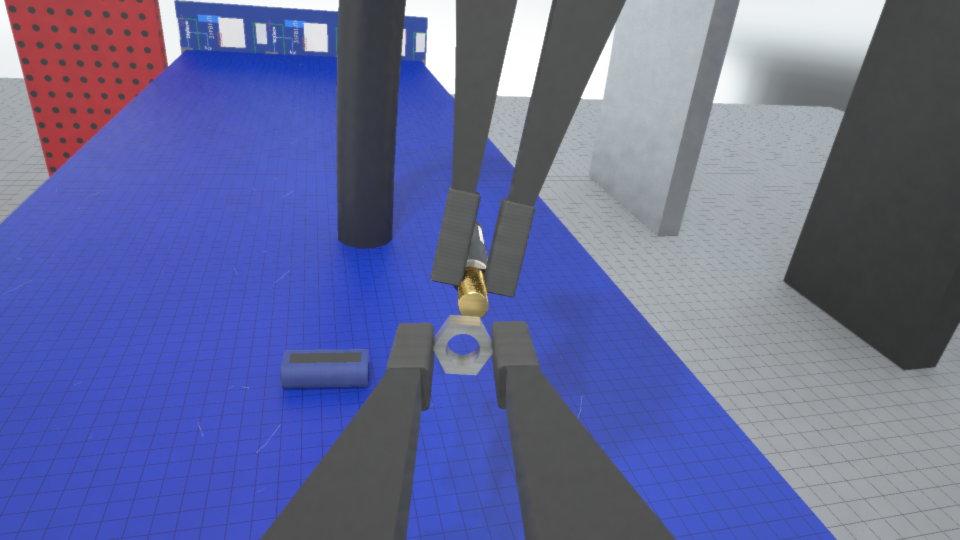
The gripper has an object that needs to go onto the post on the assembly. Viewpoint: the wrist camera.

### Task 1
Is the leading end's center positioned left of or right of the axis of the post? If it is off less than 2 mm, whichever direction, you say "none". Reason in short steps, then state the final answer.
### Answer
Leading end at (462, 339), post at (473, 306)
Gap along the axis ≈ 3.5 mm
Pushed straight on, it lands at (462, 335)
Its miss has a component of 11.7 px left
Scale that way ≈ 3.14 px/mm
Offset = 11.7 / 3.14 = 3.7 mm
Final answer: Left
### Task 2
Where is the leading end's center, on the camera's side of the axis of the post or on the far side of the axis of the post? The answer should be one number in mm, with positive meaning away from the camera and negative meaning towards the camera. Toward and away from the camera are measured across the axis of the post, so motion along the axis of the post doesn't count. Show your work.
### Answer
Leading end at (462, 339), post at (473, 306)
Gap along the axis ≈ 3.5 mm
Pushed straight on, it lands at (462, 335)
Its miss has a component of 28.3 px away from the camera
Scale that way ≈ 2.95 px/mm
Offset = 28.3 / 2.95 = 9.6 mm
Final answer: 9.6
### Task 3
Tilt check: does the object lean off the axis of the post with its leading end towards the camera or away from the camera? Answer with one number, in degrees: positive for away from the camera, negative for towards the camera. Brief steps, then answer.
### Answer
Leading end at (462, 339)
10 mm back along its center line: (462, 352)
If it were straight, that would be at (462, 352)
The difference has a component of 0.0 px away from the camera
At about 3.1 px/mm, that's 0.0 / 3.1 = 0.0 mm
Its back end leans asin(0.0 / 10) = 0° that way
Final answer: 0
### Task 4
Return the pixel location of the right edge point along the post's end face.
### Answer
(488, 306)
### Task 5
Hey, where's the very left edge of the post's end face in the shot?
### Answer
(458, 307)
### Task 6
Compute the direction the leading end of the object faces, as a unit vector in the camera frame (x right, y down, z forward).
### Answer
[-0.03, -0.26, 0.96]
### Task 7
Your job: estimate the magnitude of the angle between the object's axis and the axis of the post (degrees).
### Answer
0 degrees
